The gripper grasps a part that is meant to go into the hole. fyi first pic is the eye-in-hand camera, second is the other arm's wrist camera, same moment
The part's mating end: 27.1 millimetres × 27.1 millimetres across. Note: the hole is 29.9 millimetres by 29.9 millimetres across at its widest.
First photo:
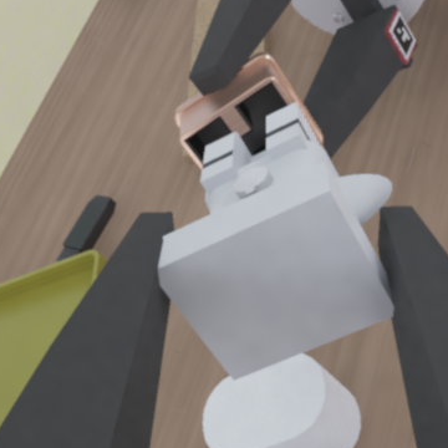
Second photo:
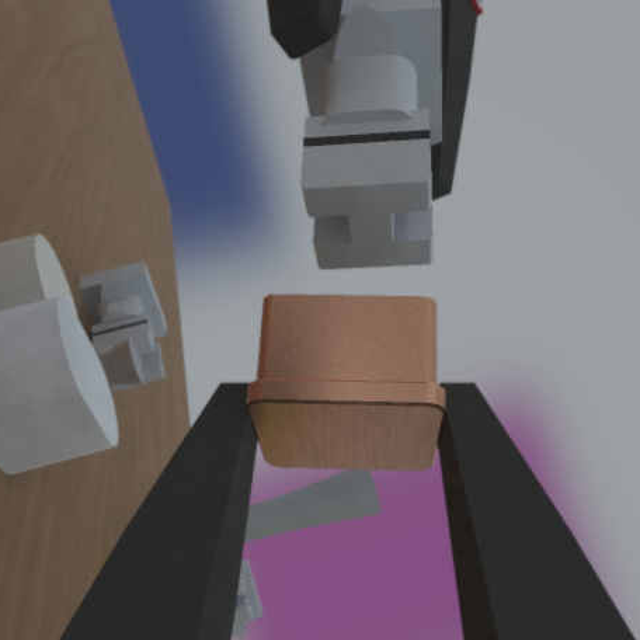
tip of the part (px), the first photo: x=274, y=163
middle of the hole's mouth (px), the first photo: x=256, y=152
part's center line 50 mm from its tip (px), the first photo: x=277, y=269
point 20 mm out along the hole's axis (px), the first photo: x=263, y=178
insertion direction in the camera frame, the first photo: [-0.14, -0.48, 0.86]
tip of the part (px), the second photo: x=370, y=228
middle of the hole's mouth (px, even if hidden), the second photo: x=351, y=336
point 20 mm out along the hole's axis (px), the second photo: x=354, y=257
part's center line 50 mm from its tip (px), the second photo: x=373, y=78
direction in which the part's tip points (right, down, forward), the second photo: [-0.03, 0.87, -0.50]
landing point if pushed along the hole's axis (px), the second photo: x=367, y=323
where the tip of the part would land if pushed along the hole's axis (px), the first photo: x=265, y=132

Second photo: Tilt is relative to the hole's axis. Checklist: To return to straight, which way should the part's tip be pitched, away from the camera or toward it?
The tip should be pitched 7.5° away from the camera.

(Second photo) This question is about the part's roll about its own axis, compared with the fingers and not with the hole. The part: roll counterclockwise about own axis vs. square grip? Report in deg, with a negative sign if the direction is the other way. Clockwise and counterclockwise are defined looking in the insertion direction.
26.4

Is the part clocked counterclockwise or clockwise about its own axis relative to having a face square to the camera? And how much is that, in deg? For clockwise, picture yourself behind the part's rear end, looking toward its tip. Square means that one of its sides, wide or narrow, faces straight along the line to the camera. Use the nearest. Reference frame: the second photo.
clockwise, 5.3°

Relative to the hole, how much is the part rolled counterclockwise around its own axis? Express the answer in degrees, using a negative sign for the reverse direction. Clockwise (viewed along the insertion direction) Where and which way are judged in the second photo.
-4.9

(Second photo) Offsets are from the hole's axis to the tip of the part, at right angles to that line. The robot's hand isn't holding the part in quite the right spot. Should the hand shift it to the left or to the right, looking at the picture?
It should shift it to the left.

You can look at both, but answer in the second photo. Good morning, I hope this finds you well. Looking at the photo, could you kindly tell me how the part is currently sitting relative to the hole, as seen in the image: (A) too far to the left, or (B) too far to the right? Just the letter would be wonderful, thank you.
B

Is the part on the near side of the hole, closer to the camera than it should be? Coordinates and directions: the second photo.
Yes

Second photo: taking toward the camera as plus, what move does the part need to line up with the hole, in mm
-5.7 mm
